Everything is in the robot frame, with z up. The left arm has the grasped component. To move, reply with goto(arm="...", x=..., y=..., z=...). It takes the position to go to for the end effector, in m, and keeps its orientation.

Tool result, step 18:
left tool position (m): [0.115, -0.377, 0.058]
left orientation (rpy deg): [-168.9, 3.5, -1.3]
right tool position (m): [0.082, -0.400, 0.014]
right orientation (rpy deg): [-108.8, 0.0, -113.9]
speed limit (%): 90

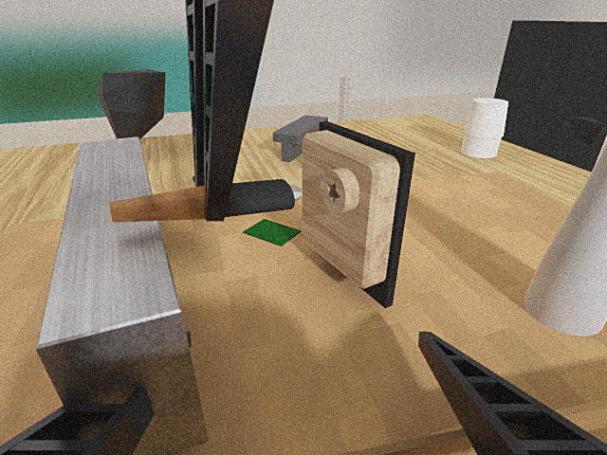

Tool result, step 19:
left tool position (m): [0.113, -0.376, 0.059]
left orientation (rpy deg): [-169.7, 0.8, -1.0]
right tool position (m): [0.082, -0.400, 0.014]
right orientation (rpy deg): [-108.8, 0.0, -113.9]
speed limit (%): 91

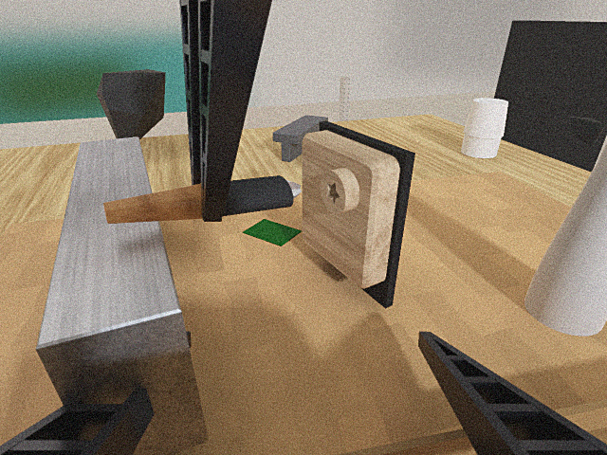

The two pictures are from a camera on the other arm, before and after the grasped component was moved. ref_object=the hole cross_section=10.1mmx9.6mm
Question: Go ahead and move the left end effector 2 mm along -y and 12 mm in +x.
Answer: goto(arm="left", x=0.125, y=-0.378, z=0.059)
